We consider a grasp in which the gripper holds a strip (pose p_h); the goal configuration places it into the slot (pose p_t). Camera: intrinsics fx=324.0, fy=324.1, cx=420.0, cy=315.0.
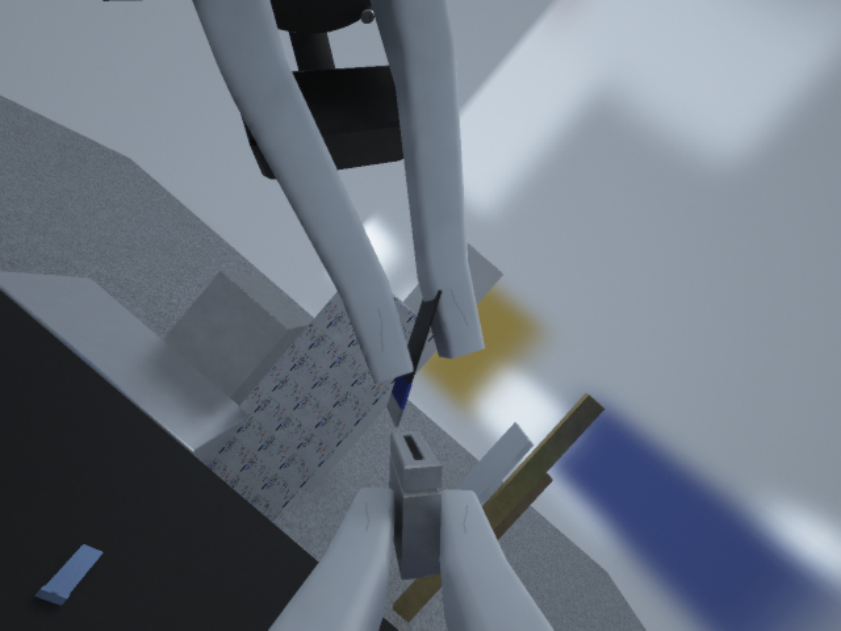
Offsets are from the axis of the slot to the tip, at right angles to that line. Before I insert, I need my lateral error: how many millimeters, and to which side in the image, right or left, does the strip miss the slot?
5 mm, left
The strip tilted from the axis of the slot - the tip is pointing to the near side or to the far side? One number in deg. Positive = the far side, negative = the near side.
0
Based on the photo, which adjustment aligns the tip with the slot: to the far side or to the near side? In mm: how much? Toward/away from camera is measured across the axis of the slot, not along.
Near side, 1 mm
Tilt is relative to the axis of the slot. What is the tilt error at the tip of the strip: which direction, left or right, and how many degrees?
Left, 17°
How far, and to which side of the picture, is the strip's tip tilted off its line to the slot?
17° to the left
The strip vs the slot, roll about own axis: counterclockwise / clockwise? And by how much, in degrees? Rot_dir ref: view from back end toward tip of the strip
Counterclockwise, 1°
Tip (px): (391, 416)
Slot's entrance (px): (413, 446)
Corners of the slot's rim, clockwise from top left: (403, 435), (411, 434), (424, 459), (415, 459)
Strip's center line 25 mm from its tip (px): (424, 318)
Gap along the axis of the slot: 7 mm
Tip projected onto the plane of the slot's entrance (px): (391, 445)
